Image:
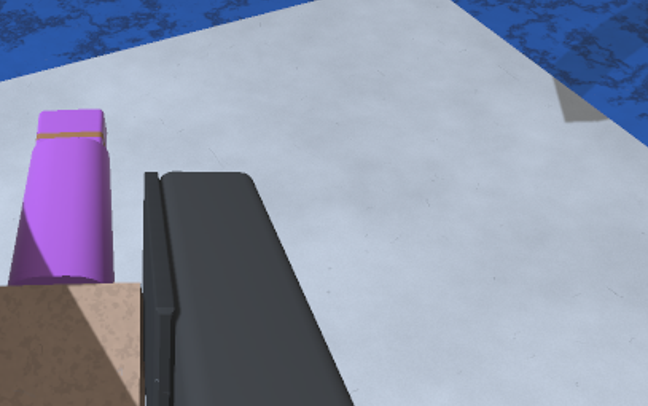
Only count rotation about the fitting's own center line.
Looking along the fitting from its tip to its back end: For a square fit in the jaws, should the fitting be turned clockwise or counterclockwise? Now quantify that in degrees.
6 degrees counterclockwise
